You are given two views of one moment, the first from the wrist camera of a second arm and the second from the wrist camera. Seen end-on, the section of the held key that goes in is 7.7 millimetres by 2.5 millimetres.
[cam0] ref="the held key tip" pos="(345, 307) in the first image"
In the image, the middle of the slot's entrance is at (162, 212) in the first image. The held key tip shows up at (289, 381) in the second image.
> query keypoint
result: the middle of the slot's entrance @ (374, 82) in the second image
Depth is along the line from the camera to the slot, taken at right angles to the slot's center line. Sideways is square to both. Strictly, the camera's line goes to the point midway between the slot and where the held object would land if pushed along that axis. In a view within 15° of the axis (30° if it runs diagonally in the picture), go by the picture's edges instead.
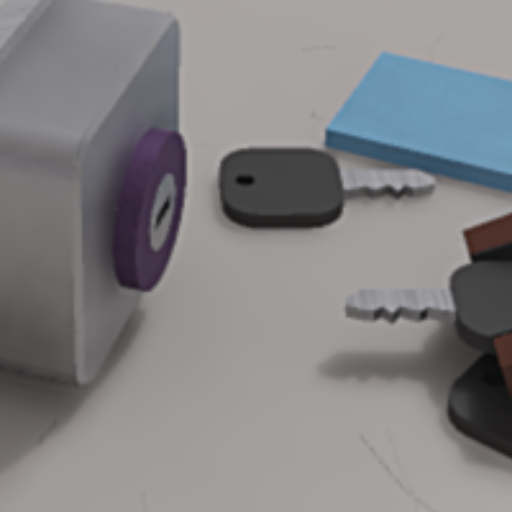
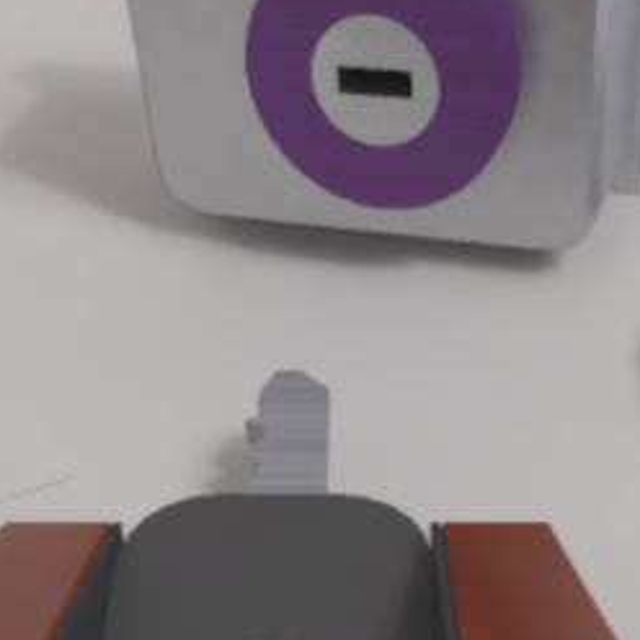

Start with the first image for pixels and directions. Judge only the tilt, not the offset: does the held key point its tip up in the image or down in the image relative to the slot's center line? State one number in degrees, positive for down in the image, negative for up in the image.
12
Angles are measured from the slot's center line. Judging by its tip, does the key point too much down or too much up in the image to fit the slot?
down
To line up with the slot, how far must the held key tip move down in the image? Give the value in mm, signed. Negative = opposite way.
-10.2
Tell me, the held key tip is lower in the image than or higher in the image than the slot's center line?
lower
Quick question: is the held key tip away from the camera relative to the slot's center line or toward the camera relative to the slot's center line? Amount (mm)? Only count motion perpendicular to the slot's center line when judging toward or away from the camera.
away, 9.7 mm
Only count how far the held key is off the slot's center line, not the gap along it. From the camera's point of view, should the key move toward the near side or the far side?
Toward the near side.
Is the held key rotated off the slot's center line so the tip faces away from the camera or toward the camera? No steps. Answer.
toward
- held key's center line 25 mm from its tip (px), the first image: (487, 306)
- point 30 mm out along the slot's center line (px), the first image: (329, 244)
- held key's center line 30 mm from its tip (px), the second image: (274, 600)
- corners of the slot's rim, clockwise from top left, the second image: (335, 65), (412, 70), (413, 99), (338, 93)
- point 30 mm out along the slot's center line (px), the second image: (268, 226)
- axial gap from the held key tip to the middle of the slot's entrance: 33.5 mm
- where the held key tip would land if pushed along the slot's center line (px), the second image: (397, 208)
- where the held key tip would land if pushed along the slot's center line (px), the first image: (164, 271)
